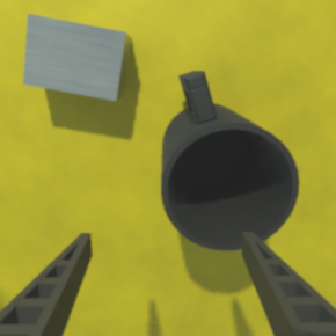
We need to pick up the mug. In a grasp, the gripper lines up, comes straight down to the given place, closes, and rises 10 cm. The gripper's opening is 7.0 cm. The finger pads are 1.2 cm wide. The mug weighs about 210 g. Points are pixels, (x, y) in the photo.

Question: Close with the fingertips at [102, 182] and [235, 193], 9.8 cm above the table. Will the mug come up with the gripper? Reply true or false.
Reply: false
